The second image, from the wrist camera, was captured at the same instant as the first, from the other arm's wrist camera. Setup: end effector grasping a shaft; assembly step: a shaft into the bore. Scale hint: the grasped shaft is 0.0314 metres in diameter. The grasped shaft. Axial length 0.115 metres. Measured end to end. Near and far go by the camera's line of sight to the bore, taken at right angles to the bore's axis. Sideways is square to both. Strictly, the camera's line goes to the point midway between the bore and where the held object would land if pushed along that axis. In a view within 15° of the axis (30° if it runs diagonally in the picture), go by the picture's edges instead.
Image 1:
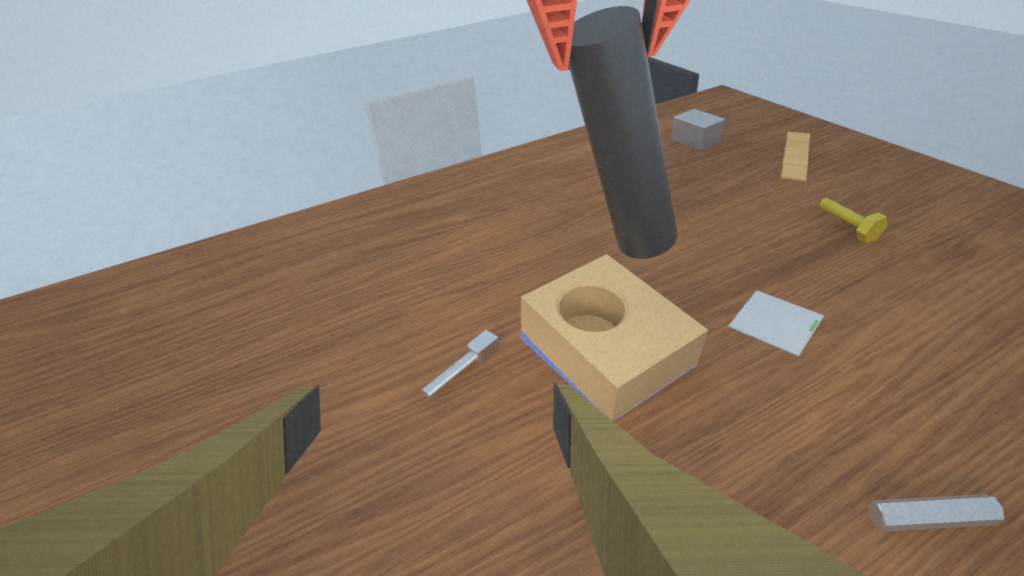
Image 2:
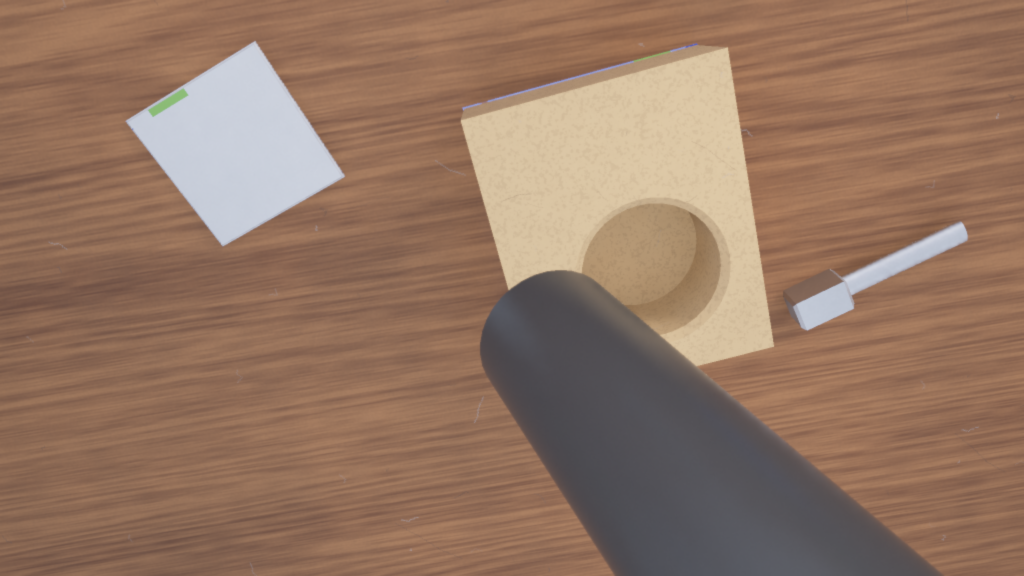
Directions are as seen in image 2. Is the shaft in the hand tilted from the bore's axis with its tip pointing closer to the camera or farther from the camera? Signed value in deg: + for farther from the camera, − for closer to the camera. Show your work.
Tip at (550, 338)
50 mm back along its center line: (671, 477)
If it were straight, that would be at (576, 469)
The difference has a component of 52.4 px farther from the camera
At about 5.6 px/mm, that's 52.4 / 5.6 = 9.4 mm
Its tail end leans asin(9.4 / 50) = 11° that way, so its tip points closer to the camera
=> -11
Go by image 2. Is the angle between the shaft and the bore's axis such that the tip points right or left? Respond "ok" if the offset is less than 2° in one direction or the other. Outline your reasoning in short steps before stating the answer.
Tip at (550, 338)
50 mm back along its center line: (671, 477)
If it were straight, that would be at (576, 469)
The difference has a component of 81.6 px right
At about 6.53 px/mm, that's 81.6 / 6.53 = 12.5 mm
Its tail end leans asin(12.5 / 50) = 14° that way, so its tip points left
=> Left
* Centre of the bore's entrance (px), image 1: (592, 305)
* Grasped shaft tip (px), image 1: (647, 238)
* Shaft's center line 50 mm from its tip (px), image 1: (629, 160)
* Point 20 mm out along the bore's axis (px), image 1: (595, 278)
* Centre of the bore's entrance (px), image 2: (653, 274)
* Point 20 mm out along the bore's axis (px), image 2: (670, 300)
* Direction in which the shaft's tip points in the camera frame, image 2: [-0.34, -0.38, 0.86]
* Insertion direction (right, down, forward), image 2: [-0.04, -0.34, 0.94]
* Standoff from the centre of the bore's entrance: 37.7 mm
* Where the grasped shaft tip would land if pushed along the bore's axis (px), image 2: (538, 281)
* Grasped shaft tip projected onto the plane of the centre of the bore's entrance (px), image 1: (637, 290)
